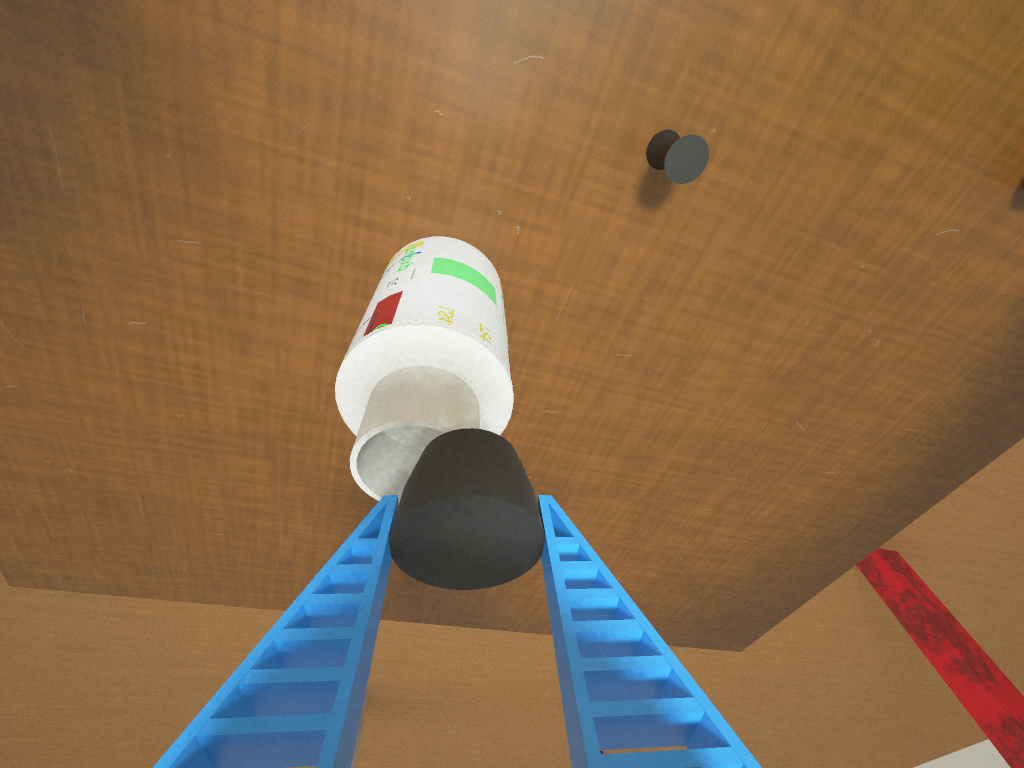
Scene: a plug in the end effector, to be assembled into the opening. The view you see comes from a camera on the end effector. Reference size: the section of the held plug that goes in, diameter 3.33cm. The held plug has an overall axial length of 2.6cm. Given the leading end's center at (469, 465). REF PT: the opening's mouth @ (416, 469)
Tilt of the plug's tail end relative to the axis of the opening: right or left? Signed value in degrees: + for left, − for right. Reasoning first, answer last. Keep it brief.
Leading end at (469, 465)
20 mm back along its center line: (468, 526)
If it were straight, that would be at (468, 527)
The difference has a component of 0.3 px left
At about 4.2 px/mm, that's 0.3 / 4.2 = 0.1 mm
Its tail end leans asin(0.1 / 20) = 0° that way
Final answer: 0
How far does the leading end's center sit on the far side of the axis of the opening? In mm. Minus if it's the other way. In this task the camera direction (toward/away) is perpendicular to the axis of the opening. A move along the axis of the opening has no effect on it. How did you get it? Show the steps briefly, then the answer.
Leading end at (469, 465), opening at (416, 469)
Gap along the axis ≈ 5.7 mm
Pushed straight in, it lands at (470, 451)
Its miss has a component of 21.4 px closer to the camera
Scale that way ≈ 2.45 px/mm
Offset = 21.4 / 2.45 = 8.7 mm
Final answer: -8.7
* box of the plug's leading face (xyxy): [419, 428, 518, 498]
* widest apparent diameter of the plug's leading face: 99 px
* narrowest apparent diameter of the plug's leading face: 70 px
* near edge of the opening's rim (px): (417, 425)
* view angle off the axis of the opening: 47°
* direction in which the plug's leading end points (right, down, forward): [-0.06, -0.57, 0.82]
